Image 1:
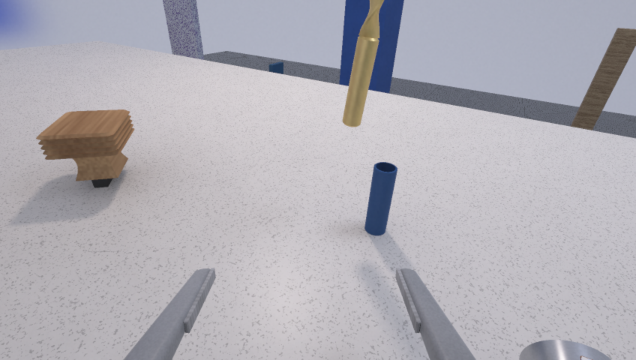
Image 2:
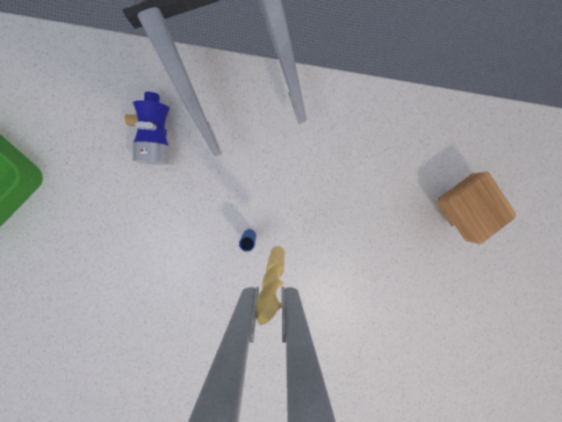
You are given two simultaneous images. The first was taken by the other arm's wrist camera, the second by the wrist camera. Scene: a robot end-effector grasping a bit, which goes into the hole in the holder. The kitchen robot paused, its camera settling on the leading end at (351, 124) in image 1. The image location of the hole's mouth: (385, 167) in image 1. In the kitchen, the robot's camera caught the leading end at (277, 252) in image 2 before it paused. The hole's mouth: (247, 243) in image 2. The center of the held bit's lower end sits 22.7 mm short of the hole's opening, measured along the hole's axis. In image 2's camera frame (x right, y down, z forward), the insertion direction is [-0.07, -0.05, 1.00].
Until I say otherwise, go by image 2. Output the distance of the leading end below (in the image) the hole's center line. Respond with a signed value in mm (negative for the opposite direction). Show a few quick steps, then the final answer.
Leading end at (277, 252), hole at (247, 243)
Gap along the axis ≈ 22.7 mm
Pushed straight in, it lands at (276, 247)
Its miss has a component of 4.0 px toward the bottom of the picture
Scale that way ≈ 1.1 px/mm
Offset = 4.0 / 1.1 = 3.6 mm
Final answer: 3.6
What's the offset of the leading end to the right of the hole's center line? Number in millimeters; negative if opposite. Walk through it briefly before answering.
Leading end at (277, 252), hole at (247, 243)
Gap along the axis ≈ 22.7 mm
Pushed straight in, it lands at (276, 247)
Its miss has a component of 29.3 px to the right
Scale that way ≈ 1.11 px/mm
Offset = 29.3 / 1.11 = 26.4 mm
Final answer: 26.4
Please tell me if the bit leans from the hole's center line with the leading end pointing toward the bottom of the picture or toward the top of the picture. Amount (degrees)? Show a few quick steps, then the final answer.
Leading end at (277, 252)
50 mm back along its center line: (275, 269)
If it were straight, that would be at (282, 268)
The difference has a component of 1.1 px toward the bottom of the picture
At about 1.54 px/mm, that's 1.1 / 1.54 = 0.7 mm
Its tail end leans asin(0.7 / 50) = 1° that way, so its leading end points toward the top of the picture
Final answer: 1 degree up
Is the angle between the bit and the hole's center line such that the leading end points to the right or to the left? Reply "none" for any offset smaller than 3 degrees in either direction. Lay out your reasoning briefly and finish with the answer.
Leading end at (277, 252)
50 mm back along its center line: (275, 269)
If it were straight, that would be at (282, 268)
The difference has a component of 7.4 px to the left
At about 1.55 px/mm, that's 7.4 / 1.55 = 4.8 mm
Its tail end leans asin(4.8 / 50) = 6° that way, so its leading end points to the right
Final answer: Right
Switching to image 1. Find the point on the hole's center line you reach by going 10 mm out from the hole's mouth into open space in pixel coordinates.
(388, 152)
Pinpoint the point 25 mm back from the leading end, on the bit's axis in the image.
(359, 84)
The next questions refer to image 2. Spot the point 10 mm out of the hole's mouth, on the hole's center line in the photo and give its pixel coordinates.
(246, 245)
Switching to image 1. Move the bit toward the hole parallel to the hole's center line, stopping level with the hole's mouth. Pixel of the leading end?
(347, 156)
